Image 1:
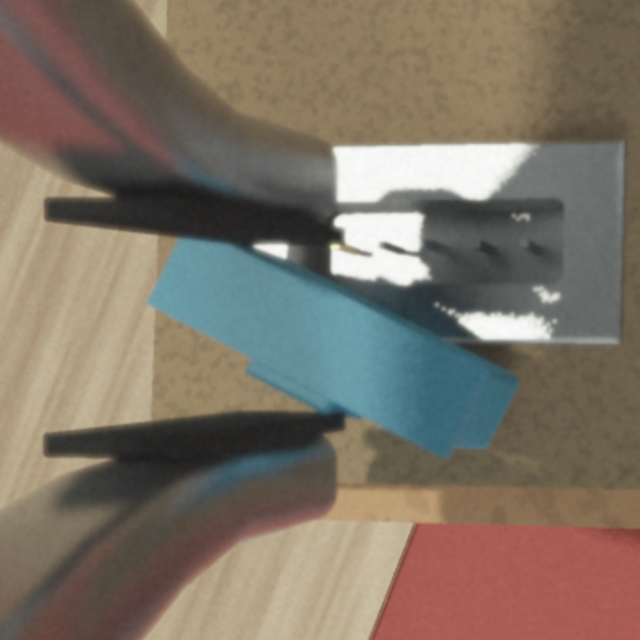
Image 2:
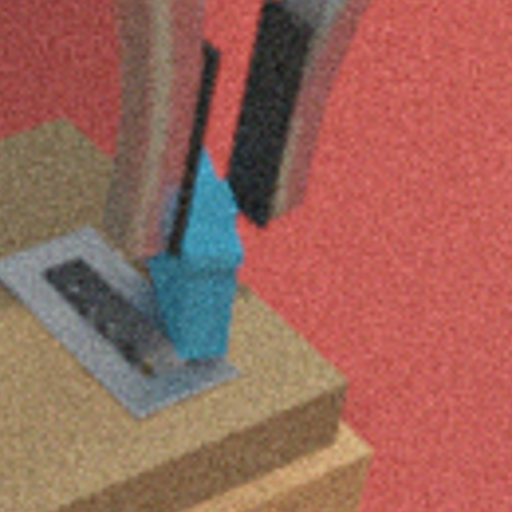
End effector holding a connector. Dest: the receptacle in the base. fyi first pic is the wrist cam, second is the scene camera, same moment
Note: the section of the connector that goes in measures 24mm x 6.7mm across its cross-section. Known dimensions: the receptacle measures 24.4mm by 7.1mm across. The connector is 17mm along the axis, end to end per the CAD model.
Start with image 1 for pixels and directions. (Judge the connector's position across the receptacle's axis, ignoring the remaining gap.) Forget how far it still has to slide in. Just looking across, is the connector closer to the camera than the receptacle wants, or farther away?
farther away
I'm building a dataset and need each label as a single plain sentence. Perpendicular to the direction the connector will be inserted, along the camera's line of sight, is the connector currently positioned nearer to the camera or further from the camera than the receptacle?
It is positioned further from the camera.
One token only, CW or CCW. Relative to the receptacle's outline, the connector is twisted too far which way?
CW
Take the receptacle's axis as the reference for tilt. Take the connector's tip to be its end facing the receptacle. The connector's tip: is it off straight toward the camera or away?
Away, by 4°.
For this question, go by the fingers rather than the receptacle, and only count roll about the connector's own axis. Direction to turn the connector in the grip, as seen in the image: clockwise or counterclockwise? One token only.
counterclockwise
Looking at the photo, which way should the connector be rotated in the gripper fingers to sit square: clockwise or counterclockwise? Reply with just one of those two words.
counterclockwise
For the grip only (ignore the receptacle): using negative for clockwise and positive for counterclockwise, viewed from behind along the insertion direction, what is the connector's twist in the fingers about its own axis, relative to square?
-26°
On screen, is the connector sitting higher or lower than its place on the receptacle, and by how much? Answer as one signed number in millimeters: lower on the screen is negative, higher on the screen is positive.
-9.8 mm
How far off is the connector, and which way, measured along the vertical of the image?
9.8 mm toward the bottom
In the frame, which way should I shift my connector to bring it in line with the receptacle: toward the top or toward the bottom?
top
